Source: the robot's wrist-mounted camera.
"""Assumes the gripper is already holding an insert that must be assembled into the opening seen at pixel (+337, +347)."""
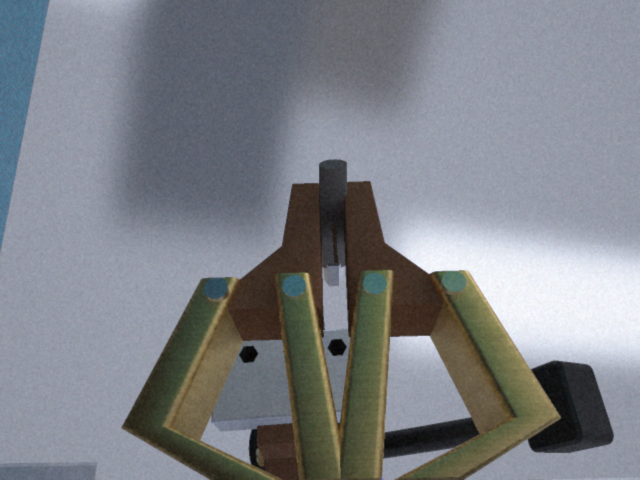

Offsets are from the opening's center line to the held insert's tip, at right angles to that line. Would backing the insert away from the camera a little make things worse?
Yes
